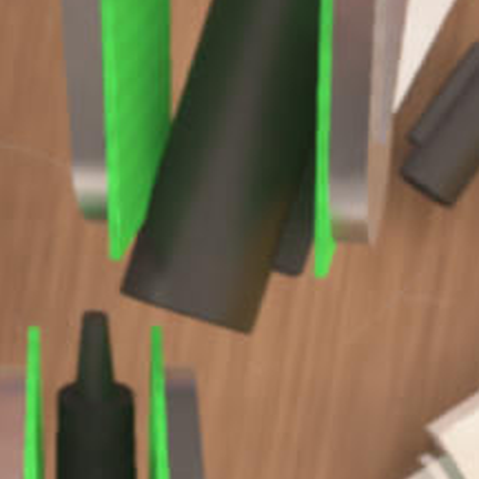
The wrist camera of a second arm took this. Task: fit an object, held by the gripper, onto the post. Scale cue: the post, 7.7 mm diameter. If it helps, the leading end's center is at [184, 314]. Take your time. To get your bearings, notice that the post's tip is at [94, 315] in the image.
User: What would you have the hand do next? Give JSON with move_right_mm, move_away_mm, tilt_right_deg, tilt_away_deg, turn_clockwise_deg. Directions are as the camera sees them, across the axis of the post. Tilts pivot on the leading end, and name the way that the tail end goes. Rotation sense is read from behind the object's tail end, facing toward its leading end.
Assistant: {"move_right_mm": -7.7, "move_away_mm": 8.1, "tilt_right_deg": -17, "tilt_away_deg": -20, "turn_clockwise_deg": 0}

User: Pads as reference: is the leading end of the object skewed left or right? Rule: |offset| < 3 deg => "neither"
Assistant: Left
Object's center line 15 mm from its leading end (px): [239, 141]
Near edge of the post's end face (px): [94, 320]
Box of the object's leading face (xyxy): [117, 293, 251, 335]
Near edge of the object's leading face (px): [194, 319]
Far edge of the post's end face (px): [95, 310]
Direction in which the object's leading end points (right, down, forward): [-0.30, 0.95, 0.03]
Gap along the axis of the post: 3.3 mm
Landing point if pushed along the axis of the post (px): [184, 351]
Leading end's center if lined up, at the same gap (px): [94, 279]
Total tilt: 27 deg
